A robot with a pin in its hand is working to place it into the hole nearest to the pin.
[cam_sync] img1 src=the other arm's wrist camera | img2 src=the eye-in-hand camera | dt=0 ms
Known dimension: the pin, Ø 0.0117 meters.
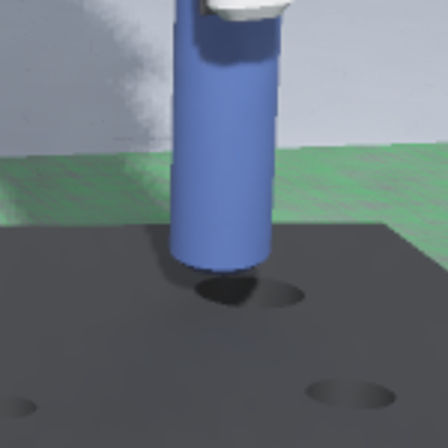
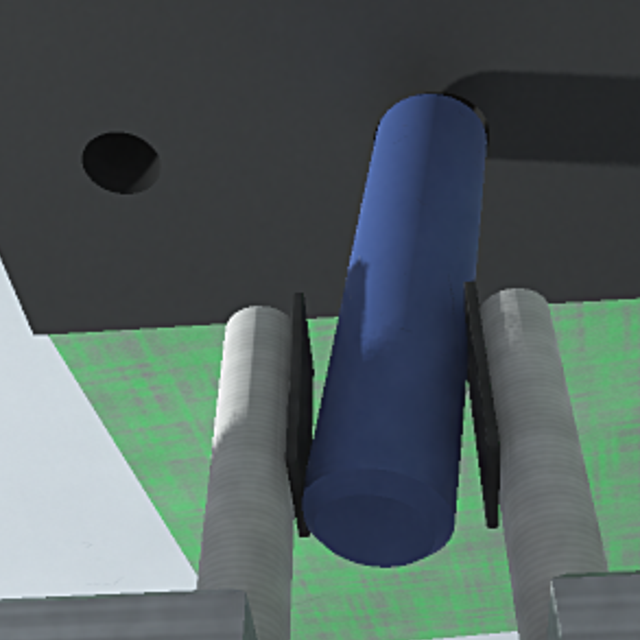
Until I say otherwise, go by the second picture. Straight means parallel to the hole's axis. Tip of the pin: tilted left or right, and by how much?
Right by 8°
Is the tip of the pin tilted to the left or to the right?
The tip is tilted to the right.
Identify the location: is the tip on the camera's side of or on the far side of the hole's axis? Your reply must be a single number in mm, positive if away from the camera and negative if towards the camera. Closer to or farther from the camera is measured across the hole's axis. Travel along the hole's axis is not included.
-4
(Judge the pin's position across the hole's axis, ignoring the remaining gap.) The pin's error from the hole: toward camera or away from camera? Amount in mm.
Toward camera, 4 mm.
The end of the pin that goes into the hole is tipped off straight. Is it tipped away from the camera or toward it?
away
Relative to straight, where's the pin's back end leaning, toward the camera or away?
It's leaning toward the camera.
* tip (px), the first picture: [219, 258]
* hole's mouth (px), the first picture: [249, 291]
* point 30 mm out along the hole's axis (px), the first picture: [267, 35]
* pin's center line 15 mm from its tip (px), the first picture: [223, 137]
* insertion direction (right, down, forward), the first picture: [-0.06, 0.93, 0.35]
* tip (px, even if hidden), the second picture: [431, 135]
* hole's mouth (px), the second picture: [431, 140]
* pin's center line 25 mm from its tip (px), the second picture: [409, 289]
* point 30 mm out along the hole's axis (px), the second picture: [452, 338]
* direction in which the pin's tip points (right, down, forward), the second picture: [0.17, -0.71, 0.69]
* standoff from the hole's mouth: 4 mm
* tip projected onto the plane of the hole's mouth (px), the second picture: [429, 111]
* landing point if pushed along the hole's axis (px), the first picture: [217, 292]
